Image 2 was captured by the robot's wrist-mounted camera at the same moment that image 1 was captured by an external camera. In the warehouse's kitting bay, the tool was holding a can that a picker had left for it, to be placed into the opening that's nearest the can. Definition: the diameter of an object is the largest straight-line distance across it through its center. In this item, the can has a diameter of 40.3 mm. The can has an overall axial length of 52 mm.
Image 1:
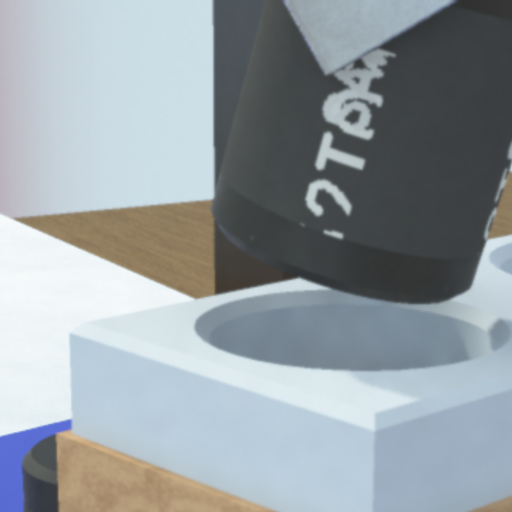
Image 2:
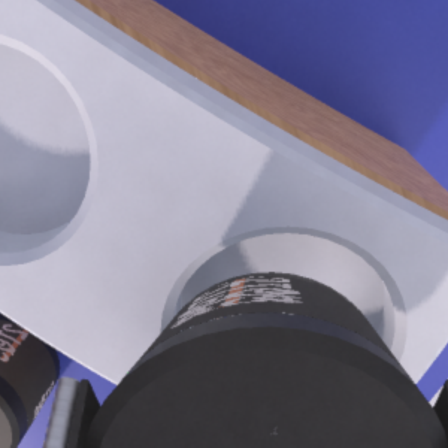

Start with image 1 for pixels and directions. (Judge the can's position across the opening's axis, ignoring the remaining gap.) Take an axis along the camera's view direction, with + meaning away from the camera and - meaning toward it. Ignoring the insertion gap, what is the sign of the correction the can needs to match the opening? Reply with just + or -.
-
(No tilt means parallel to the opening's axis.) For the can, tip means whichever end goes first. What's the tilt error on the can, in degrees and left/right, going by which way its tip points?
15° left
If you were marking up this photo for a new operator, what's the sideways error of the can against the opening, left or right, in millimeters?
Left, 2.2 mm
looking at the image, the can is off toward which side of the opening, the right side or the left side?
the left side
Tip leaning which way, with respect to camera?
Away from the camera.
